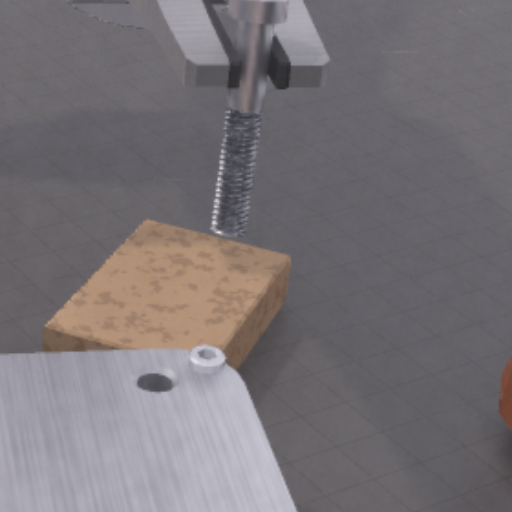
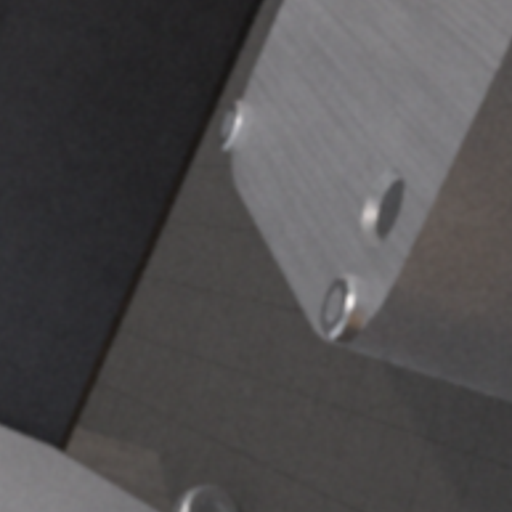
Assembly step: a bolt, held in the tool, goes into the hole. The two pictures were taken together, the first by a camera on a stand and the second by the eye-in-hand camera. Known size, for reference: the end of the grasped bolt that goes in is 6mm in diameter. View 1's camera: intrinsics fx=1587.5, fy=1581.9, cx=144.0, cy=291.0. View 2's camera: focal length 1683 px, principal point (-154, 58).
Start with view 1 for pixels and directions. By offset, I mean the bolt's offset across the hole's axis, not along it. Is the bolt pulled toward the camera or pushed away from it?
pushed

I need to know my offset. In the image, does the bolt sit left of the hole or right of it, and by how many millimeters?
Right of it, 9.9 mm

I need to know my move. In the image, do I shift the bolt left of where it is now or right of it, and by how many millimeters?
Left of it, 9.9 mm

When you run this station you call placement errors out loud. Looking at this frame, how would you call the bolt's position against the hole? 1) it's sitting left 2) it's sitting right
2

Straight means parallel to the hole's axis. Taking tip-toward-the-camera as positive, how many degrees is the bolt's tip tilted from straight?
8 degrees

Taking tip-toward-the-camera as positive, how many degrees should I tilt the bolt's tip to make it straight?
-8 degrees
